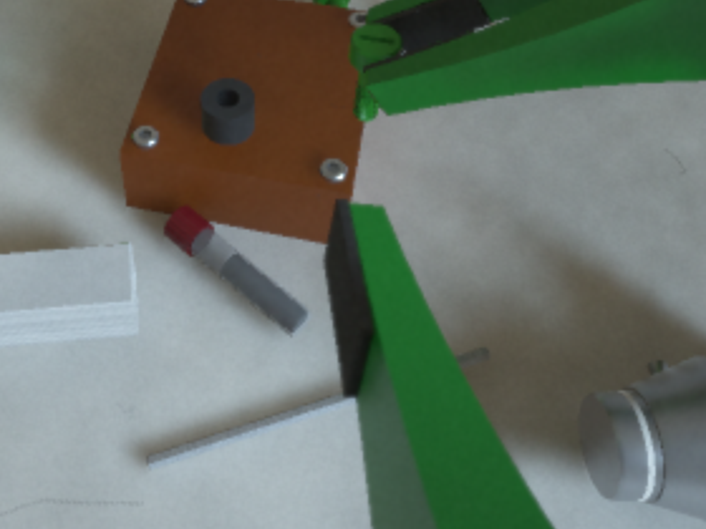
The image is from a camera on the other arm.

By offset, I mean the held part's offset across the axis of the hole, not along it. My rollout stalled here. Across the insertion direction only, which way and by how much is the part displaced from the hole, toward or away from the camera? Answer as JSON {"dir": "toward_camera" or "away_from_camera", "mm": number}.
{"dir": "toward_camera", "mm": 6}
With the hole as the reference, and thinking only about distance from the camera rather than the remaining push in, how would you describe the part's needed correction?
Further from the camera
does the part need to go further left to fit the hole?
yes
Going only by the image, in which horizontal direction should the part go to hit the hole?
Leftward
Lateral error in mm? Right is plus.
34 mm
